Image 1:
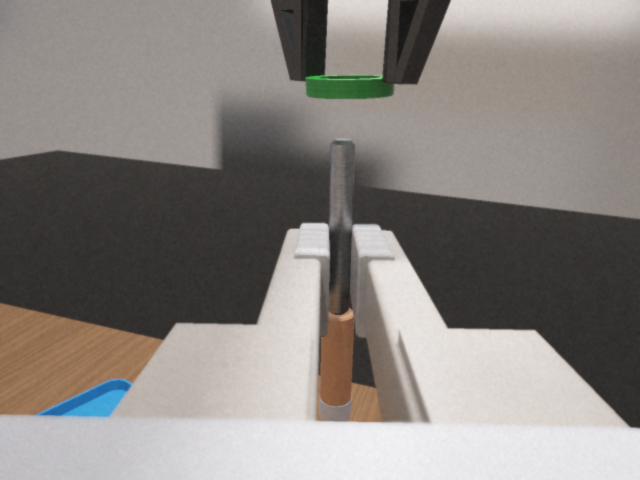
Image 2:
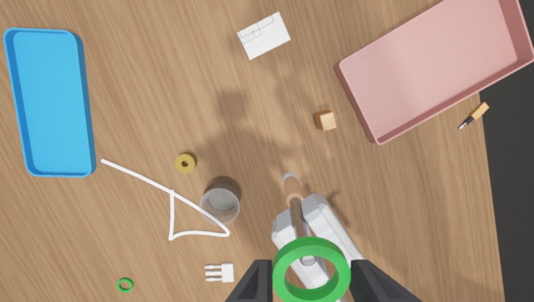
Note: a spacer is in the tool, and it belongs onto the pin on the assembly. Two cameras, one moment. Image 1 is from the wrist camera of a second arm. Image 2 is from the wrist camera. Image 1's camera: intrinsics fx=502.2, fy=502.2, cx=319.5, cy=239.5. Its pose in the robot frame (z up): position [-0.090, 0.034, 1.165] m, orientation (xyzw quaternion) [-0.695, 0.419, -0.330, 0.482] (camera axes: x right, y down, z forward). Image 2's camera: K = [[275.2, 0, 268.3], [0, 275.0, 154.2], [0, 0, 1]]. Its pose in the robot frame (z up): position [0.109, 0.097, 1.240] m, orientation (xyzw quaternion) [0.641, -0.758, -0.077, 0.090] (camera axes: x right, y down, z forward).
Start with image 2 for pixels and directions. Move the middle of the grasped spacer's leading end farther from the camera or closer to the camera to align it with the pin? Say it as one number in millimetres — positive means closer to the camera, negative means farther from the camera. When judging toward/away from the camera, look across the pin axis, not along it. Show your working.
Image 2: leading end at [309, 268], pin at [308, 260]
Image 1: leading end at [349, 95], pin at [343, 139]
Let g be the gap along the axis, d the offset away from image 2's camera, and s the offset to the right in image 2
s ≈ -0.3 mm
In image 2 it looks 2.4 mm out along the axis: 0.59 g + 0.81 d = 2.4
In image 1 it looks 12.5 mm out along the axis: 0.99 g - 0.11 d - 0.04 s = 12.5
Solving: g = 12.0 mm, d = -5.8 mm
=> -5.8
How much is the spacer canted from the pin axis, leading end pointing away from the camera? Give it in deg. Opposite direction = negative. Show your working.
Leading end at [309, 268]
10 mm back along its center line: [314, 291]
If it were straight, that would be at [313, 289]
The difference has a component of 1.7 px farther from the camera
At about 2.81 px/mm, that's 1.7 / 2.81 = 0.6 mm
Its back end leans asin(0.6 / 10) = 3° that way, so its leading end points closer to the camera
=> -3
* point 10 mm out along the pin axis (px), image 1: [344, 102]
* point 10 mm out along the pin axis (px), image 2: [312, 278]
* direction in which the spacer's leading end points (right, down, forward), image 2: [-0.01, -0.31, 0.95]
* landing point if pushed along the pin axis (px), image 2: [304, 247]
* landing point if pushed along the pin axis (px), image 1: [348, 137]
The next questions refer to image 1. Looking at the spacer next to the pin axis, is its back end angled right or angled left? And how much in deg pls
2° left
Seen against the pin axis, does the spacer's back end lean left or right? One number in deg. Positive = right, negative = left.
-2
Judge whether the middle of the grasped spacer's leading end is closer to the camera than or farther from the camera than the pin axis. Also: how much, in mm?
5.5 mm farther
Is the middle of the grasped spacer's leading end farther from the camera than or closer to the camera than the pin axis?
farther
